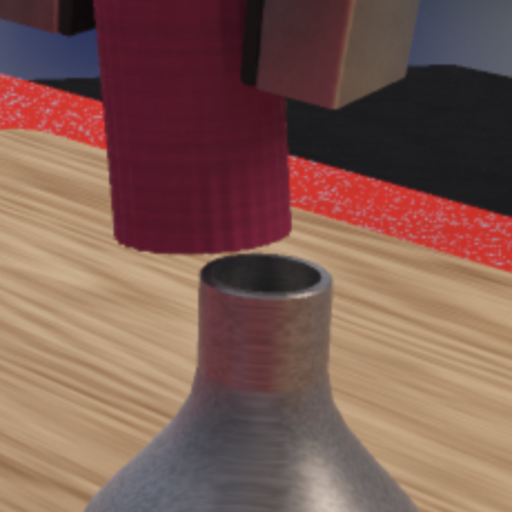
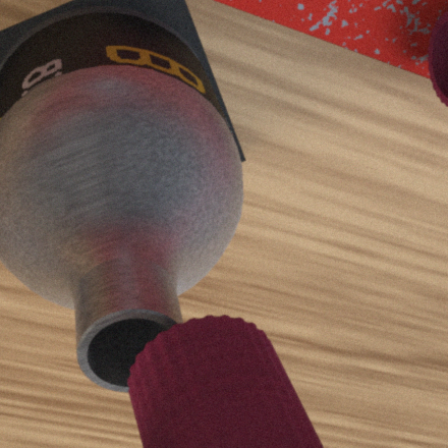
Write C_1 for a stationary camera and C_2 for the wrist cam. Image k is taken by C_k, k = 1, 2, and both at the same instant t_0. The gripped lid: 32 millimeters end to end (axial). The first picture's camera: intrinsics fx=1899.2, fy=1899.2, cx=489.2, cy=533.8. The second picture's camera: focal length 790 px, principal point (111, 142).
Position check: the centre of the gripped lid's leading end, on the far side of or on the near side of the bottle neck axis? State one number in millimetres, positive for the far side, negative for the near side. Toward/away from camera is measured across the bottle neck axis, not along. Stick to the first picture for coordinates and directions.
5.3

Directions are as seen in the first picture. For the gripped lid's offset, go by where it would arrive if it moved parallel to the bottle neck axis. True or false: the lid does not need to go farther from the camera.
True

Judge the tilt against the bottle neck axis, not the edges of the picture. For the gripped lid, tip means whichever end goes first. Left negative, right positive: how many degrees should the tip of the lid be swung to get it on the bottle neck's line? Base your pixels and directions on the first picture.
-5.1°

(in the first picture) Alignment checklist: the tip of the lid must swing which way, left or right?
left

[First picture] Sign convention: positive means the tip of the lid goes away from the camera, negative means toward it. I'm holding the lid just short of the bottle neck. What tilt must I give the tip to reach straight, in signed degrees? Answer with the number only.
4.2

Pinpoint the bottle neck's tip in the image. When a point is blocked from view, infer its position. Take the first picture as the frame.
(266, 273)

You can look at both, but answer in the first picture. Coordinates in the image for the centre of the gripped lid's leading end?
(203, 233)

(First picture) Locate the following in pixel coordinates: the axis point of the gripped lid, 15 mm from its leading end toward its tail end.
(194, 94)

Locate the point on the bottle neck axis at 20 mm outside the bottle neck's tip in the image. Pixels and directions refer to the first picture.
(273, 90)

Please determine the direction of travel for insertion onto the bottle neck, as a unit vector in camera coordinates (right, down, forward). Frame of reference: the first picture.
[-0.09, 0.89, 0.44]

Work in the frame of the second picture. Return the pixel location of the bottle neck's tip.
(132, 353)

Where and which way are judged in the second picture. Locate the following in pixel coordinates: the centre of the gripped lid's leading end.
(201, 372)

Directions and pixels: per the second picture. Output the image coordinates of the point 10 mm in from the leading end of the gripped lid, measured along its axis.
(225, 435)

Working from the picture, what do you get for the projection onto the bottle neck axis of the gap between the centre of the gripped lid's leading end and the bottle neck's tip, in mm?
2.5

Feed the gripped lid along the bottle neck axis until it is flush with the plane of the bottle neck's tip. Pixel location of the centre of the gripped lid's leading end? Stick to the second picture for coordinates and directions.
(198, 357)

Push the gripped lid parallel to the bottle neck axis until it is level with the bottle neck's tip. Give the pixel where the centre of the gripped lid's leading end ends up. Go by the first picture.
(203, 255)

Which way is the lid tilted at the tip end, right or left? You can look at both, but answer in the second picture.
Left
